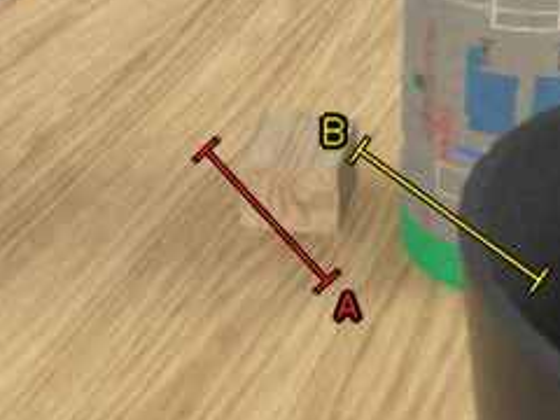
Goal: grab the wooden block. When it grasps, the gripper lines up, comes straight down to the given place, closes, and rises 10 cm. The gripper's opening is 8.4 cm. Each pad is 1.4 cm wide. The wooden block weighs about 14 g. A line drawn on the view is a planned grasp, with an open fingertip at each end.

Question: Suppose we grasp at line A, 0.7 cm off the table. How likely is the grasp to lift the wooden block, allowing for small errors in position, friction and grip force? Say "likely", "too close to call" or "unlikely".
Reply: unlikely
